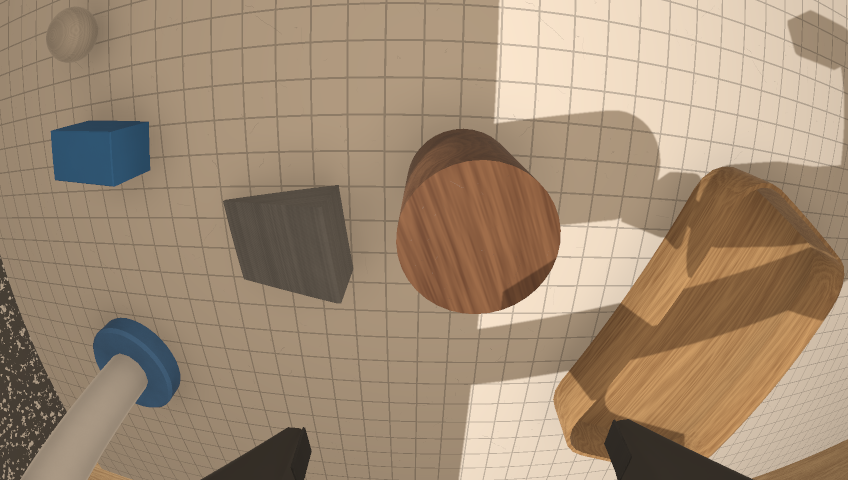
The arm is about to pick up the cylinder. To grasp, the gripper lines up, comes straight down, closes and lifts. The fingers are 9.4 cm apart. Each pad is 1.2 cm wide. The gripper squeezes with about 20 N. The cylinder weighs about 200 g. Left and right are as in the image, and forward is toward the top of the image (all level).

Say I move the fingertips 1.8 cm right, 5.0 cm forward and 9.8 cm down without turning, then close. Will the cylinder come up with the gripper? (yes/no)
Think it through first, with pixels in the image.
Open fingertips: [386, 192] and [587, 193]
Their height above the table: 6.6 cm
Way in: clear.
The fingers overlap it by 2.8 cm from their tips.
Width at the pads: 6.4 cm
Once gripped, the pads press on it about 5° from head-on.
Weight: about 200 g
Center of mass: [469, 206], 1.3 cm horizontally from the middle of where it's gripped
The pads can hold that.
Answer: yes

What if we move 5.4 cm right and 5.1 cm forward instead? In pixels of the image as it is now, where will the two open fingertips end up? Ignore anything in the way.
[502, 302] and [786, 286]

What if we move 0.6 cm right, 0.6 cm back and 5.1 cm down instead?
[353, 355] and [578, 351]
